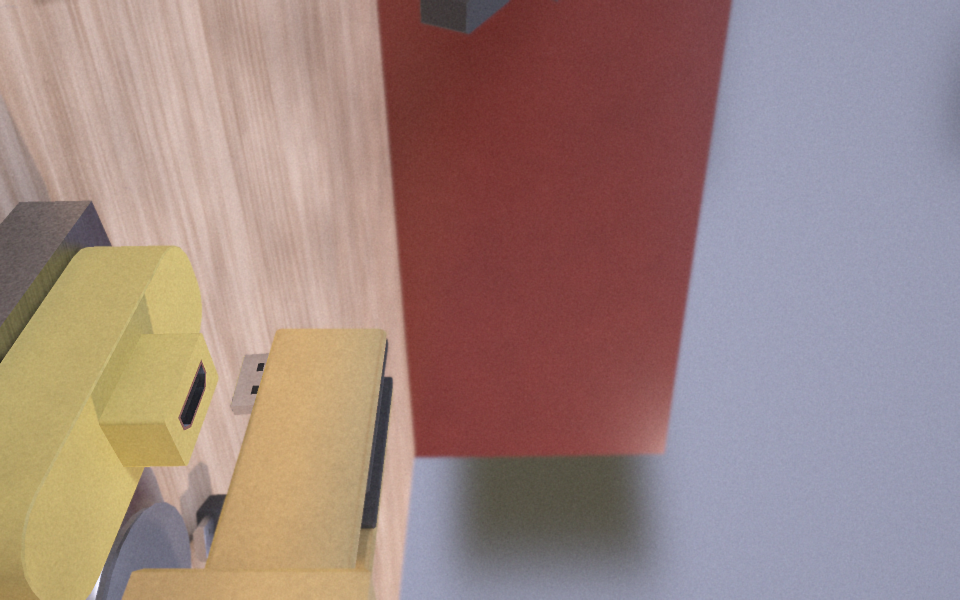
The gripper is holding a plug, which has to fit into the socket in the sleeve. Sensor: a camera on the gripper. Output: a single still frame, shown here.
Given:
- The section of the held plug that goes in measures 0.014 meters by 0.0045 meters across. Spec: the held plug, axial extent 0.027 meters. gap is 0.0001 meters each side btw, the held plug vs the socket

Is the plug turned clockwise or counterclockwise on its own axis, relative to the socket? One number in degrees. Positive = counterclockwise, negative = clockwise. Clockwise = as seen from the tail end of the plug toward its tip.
+1
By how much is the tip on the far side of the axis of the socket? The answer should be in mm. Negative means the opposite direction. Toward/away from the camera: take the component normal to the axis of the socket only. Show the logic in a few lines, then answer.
Tip at [240, 387], socket at [194, 397]
Gap along the axis ≈ 8.5 mm
Pushed straight in, it lands at [198, 387]
Its miss has a component of 4.3 px farther from the camera
Scale that way ≈ 1.96 px/mm
Offset = 4.3 / 1.96 = 2.2 mm
Final answer: +2.2
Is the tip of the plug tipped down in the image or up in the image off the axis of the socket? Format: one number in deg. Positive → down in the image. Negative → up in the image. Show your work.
Tip at [240, 387]
10 mm back along its center line: [288, 383]
If it were straight, that would be at [288, 386]
The difference has a component of 2.6 px up in the image
At about 4.88 px/mm, that's 2.6 / 4.88 = 0.5 mm
Its tail end leans asin(0.5 / 10) = 3° that way, so its tip points down in the image
Final answer: +3
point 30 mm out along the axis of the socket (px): [341, 394]
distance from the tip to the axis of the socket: 2.9 mm
